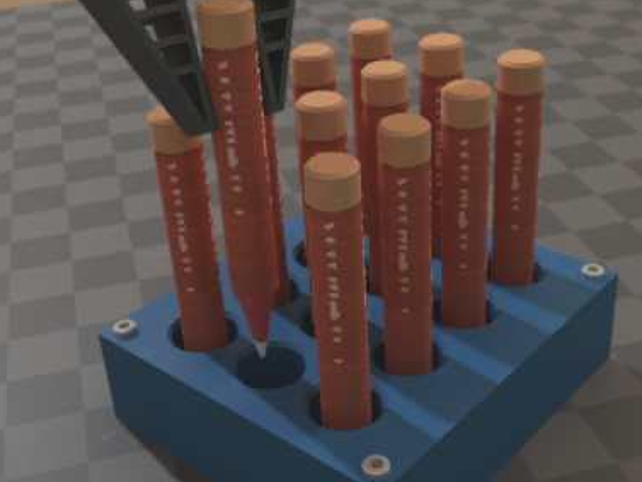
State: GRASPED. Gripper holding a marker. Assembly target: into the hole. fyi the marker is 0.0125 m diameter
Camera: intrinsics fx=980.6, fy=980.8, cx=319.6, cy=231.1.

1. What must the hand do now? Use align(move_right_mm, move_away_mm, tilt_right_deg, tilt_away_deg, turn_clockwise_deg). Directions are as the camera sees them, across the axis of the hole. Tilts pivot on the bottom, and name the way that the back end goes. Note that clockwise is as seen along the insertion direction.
align(2.0, -1.2, 0, 0, 0)

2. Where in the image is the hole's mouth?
(271, 364)

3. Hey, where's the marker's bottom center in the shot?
(262, 355)

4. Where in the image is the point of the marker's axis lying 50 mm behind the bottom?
(244, 189)

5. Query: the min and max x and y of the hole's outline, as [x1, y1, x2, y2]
[236, 343, 306, 386]

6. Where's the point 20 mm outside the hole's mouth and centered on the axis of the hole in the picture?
(264, 301)

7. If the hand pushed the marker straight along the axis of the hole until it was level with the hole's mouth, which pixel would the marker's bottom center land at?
(263, 362)

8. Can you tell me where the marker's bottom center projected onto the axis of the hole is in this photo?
(270, 357)
